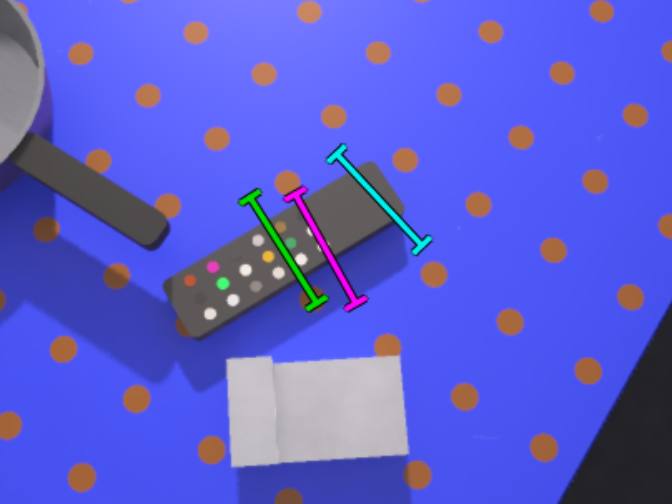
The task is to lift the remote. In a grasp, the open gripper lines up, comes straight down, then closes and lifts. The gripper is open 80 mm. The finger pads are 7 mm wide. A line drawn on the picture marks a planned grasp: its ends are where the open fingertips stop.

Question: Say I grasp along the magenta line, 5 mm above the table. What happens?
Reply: It's held firmly, and lifts cleanly.
